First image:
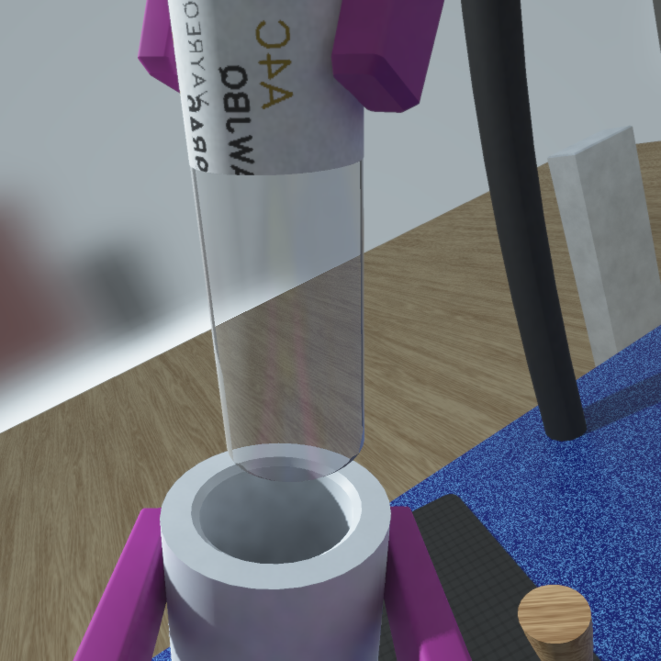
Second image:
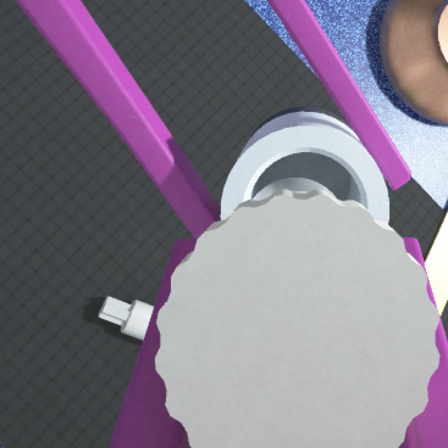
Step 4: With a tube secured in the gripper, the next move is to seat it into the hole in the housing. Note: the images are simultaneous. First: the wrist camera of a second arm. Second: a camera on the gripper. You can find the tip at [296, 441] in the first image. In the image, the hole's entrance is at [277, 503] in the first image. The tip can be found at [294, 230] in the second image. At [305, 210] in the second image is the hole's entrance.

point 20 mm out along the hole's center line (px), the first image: [277, 401]
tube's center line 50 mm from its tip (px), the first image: [275, 130]
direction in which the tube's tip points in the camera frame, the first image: [0.03, 0.90, 0.44]
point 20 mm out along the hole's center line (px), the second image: [306, 229]
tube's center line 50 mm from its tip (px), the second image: [296, 268]
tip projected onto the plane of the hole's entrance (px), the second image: [294, 218]
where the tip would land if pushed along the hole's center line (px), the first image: [295, 502]
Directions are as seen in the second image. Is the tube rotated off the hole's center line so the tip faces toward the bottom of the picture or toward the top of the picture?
down
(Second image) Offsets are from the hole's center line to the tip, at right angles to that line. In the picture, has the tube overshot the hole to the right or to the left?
It has overshot to the left.
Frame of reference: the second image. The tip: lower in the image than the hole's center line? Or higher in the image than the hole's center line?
lower
